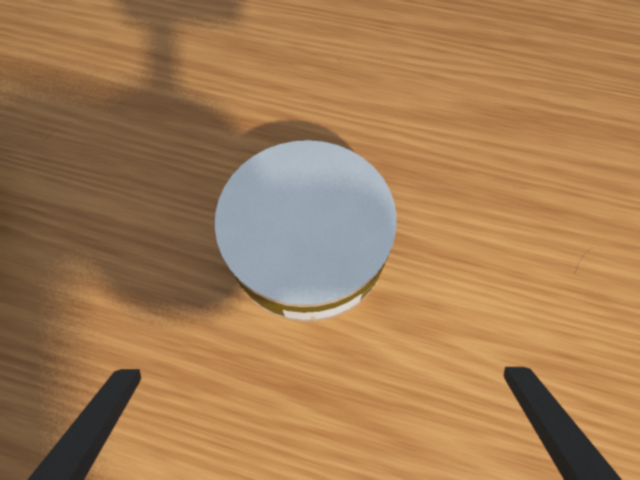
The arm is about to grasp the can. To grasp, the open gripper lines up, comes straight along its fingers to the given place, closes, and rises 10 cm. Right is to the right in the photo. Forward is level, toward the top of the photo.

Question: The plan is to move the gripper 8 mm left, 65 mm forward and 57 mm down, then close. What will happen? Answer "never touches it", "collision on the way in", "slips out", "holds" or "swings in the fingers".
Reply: holds

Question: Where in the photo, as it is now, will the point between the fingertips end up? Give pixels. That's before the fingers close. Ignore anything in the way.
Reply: (305, 240)
